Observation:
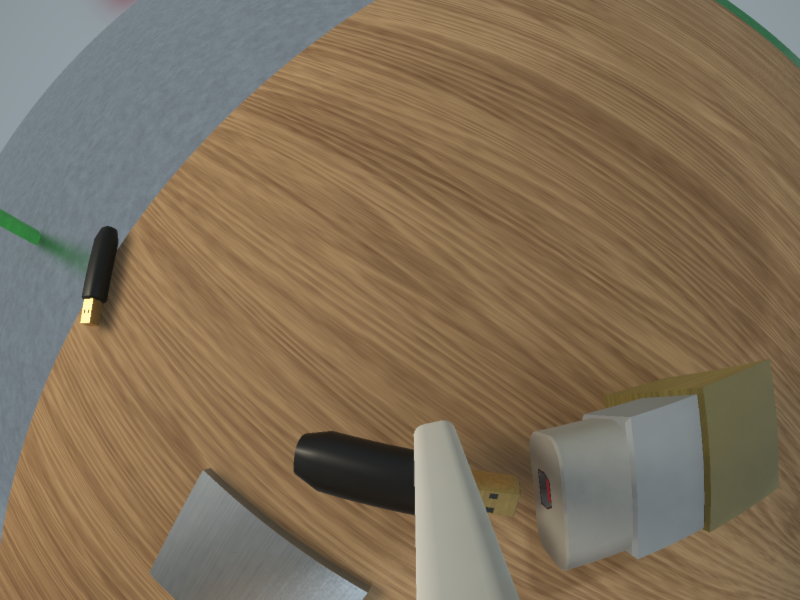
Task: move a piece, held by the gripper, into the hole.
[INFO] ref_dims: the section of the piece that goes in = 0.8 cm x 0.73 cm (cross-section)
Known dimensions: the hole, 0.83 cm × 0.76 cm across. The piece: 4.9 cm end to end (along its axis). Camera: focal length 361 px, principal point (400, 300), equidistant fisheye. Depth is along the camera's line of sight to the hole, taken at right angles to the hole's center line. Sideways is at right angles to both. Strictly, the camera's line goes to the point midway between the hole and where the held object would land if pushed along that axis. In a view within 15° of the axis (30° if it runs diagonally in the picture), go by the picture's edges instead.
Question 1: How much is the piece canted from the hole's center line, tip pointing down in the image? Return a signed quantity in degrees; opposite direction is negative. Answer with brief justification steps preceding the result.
Tip at (514, 498)
30 mm back along its center line: (381, 475)
If it were straight, that would be at (379, 516)
The difference has a component of 40.4 px up in the image
At about 4.35 px/mm, that's 40.4 / 4.35 = 9.3 mm
Its rear end leans asin(9.3 / 30) = 18° that way, so its tip points down in the image
Answer: 18
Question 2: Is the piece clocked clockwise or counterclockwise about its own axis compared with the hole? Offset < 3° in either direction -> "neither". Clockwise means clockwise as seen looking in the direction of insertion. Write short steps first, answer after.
Across its tip, its midline runs from (510, 512) to (519, 482)
Matched to the hole, that would run from (510, 514) to (518, 481)
So it's rolled about 14° clockwise
Answer: clockwise
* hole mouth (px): (545, 490)
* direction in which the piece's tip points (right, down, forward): [0.97, 0.17, -0.15]
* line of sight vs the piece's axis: 75°
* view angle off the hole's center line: 75°
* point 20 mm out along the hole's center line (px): (457, 507)
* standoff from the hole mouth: 7.2 mm
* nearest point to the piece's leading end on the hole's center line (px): (514, 497)
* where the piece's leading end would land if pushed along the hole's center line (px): (545, 491)
